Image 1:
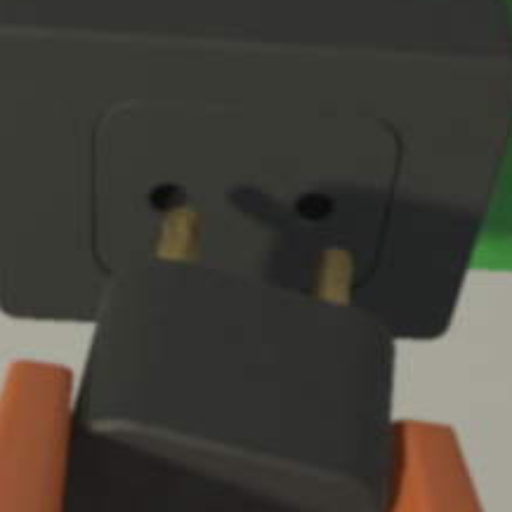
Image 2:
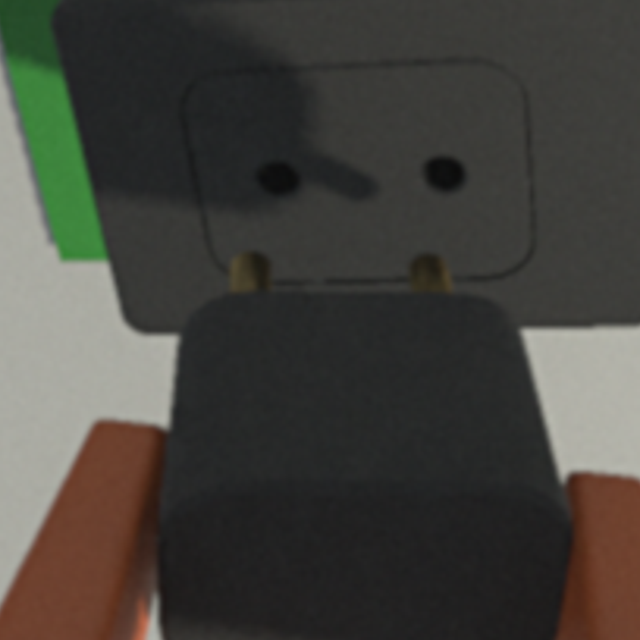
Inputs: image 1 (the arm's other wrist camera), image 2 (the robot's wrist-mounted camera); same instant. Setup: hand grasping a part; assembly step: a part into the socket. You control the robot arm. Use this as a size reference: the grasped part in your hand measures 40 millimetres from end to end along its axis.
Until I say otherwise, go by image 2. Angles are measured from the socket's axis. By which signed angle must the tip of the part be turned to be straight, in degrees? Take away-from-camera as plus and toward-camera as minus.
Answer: -4.1°
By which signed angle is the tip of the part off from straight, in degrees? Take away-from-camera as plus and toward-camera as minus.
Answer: +4.1°
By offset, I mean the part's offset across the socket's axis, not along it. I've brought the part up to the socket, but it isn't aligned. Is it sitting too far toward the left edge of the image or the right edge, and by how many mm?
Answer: The left edge, 1.1 mm
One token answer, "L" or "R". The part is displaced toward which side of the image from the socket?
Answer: L
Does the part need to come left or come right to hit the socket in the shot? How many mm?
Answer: Right, 1.1 mm
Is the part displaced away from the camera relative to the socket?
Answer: Yes
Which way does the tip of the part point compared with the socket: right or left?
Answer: Left
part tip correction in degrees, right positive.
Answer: 7.2
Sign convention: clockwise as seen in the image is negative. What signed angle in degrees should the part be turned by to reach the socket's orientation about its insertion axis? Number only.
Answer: 9.0
